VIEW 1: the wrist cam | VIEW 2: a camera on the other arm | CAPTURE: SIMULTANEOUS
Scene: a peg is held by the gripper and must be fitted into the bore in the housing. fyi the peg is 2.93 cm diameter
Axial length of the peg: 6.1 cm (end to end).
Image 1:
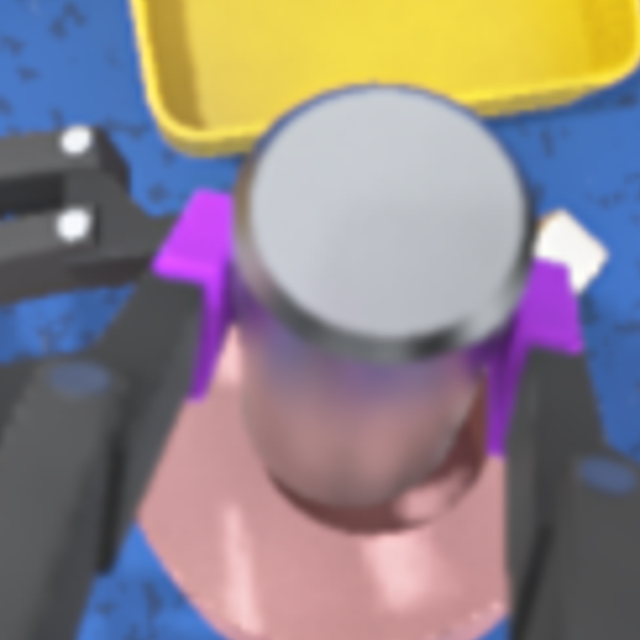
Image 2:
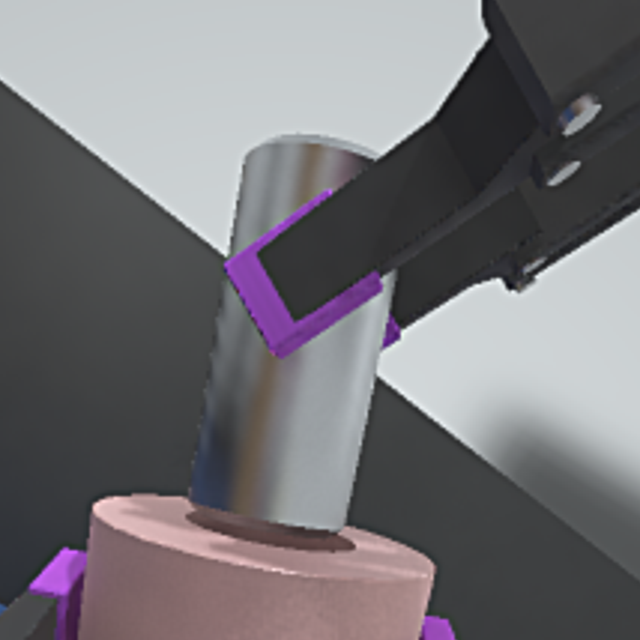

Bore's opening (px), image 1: (375, 415)
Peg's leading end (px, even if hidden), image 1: (351, 402)
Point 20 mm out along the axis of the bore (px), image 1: (376, 366)
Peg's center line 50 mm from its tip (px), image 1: (379, 255)
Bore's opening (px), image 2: (271, 530)
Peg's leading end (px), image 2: (263, 524)
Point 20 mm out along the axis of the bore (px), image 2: (290, 423)
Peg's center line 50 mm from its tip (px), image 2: (317, 239)
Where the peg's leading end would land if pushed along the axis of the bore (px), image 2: (262, 531)
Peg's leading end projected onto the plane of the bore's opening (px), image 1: (351, 405)
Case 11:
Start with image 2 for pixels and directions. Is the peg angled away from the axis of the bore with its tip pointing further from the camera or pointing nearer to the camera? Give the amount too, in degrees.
Nearer, 4°
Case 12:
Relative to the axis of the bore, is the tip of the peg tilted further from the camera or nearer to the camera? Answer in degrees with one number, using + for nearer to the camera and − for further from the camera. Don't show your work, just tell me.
4
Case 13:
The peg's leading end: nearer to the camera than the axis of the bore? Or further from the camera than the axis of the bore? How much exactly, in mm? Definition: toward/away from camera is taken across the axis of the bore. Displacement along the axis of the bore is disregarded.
Nearer, 3 mm
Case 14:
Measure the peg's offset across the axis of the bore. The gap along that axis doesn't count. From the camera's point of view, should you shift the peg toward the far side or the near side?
The far side
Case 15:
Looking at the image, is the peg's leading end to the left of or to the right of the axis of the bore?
Left
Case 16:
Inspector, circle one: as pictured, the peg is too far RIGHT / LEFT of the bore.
Left
